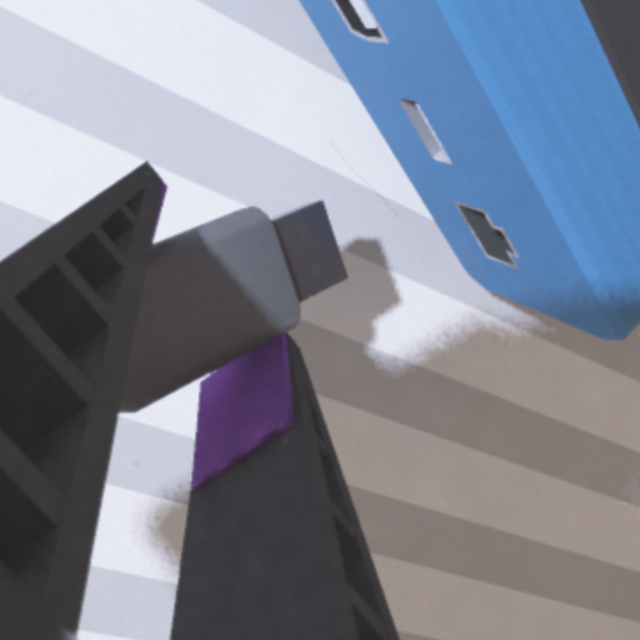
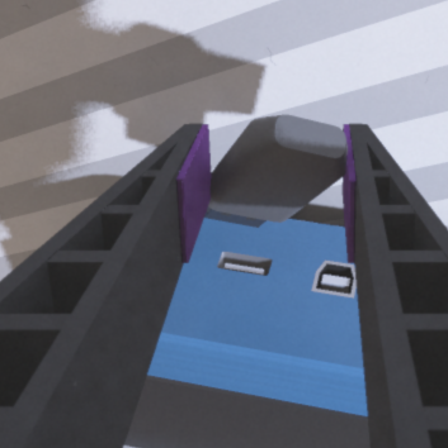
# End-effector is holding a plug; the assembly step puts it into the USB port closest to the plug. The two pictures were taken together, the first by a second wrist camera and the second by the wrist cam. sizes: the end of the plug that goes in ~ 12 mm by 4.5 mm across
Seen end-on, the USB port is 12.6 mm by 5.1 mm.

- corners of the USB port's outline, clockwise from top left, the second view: [222, 251], [272, 259], [267, 276], [216, 267]
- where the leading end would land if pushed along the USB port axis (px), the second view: [241, 282]
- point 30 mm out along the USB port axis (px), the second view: [235, 176]
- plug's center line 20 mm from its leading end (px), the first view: [225, 287]

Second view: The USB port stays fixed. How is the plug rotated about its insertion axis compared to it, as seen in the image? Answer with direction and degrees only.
counterclockwise 11 degrees
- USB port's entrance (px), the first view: [425, 131]
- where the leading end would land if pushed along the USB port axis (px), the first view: [444, 132]

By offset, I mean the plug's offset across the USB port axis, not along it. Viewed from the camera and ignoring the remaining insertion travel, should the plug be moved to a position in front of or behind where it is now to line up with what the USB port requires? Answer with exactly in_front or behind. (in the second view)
behind

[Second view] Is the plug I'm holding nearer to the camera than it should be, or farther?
It's nearer than it should be.
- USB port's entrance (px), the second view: [244, 263]
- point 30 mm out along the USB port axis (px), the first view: [284, 258]
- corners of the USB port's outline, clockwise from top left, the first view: [397, 97], [415, 101], [452, 164], [433, 159]
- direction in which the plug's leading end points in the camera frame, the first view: [0.72, -0.30, 0.63]
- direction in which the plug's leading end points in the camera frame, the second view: [-0.37, 0.38, 0.85]
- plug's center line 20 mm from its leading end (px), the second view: [260, 185]
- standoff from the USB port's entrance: 24.7 mm

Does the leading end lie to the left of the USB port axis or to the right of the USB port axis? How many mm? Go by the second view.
1.4 mm left

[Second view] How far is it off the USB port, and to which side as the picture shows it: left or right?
1.4 mm to the left

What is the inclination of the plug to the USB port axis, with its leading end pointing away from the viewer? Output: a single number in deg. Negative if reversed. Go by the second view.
+28

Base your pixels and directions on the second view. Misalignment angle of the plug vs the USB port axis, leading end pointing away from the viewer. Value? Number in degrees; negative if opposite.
+28
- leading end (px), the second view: [232, 212]
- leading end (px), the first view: [326, 240]

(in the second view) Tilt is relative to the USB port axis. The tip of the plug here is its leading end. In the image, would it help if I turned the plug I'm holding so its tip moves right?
Yes

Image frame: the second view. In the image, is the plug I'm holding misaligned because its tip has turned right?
No

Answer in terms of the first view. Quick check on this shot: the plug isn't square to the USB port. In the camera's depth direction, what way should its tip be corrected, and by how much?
Toward the camera, 30°
